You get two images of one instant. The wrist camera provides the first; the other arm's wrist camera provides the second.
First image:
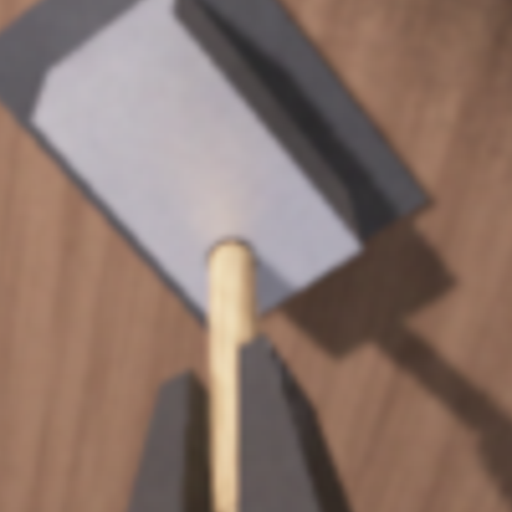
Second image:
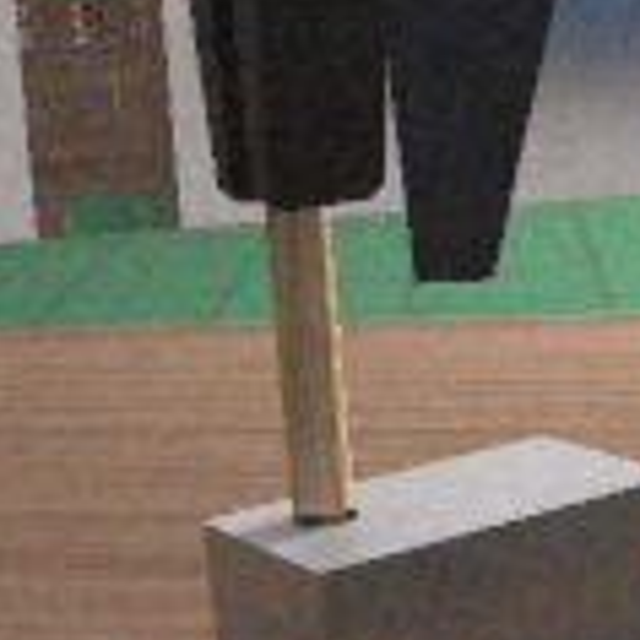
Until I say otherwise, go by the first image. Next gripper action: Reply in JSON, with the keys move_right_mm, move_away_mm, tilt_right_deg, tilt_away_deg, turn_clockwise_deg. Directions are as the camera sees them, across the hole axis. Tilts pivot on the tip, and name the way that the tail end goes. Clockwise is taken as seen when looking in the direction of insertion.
{"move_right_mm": 0.1, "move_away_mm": 0.2, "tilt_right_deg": 0, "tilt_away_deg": 0, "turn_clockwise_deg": 0}
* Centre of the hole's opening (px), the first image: (232, 260)
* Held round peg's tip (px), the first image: (232, 263)
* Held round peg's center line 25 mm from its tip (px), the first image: (236, 341)
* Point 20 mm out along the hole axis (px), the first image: (235, 321)
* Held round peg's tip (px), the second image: (322, 506)
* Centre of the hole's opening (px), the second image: (322, 516)
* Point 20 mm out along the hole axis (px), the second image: (307, 359)
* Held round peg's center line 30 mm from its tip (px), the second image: (301, 267)
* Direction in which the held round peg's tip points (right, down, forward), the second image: [0.05, 0.97, 0.22]
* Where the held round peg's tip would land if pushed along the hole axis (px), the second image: (323, 516)
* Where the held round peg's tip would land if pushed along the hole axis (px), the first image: (232, 260)
